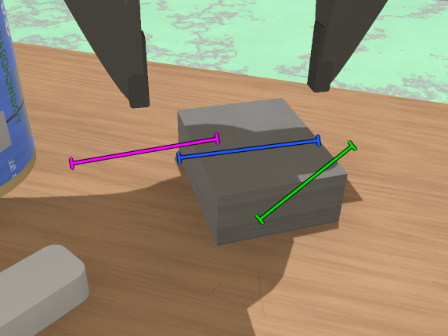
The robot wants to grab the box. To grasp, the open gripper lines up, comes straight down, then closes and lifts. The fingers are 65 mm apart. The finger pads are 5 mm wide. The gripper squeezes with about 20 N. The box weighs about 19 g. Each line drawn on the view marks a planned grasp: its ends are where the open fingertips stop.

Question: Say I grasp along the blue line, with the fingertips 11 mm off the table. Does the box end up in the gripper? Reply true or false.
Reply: true
